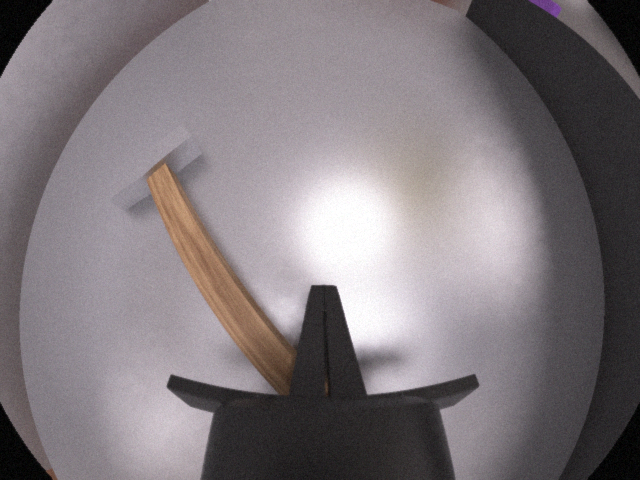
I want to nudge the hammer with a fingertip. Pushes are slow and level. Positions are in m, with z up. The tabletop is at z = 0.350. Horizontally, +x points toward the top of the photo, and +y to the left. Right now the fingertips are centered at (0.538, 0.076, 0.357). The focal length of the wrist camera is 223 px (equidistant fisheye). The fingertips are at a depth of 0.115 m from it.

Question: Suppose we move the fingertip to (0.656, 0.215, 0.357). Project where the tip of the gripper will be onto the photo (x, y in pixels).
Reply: (160, 136)

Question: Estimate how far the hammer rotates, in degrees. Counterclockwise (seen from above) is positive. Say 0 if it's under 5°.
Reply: 45
